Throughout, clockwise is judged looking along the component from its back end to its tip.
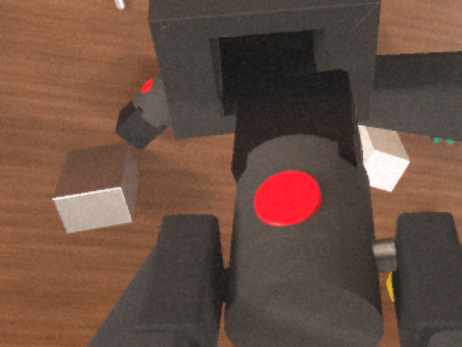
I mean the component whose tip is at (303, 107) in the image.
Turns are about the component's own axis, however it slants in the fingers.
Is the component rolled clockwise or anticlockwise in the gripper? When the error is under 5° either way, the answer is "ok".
anticlockwise
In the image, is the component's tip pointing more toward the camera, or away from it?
away
